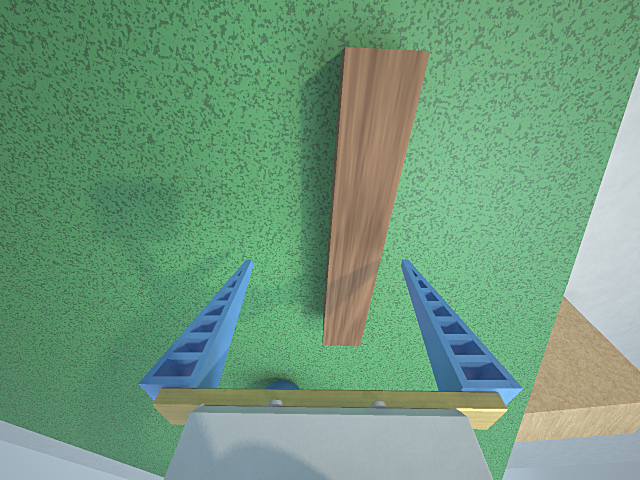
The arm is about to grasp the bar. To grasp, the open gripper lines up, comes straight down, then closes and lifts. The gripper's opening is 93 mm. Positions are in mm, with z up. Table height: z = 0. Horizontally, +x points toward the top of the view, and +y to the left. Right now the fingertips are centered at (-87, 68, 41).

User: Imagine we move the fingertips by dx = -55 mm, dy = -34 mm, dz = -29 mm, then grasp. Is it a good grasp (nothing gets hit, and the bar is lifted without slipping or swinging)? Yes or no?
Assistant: Yes
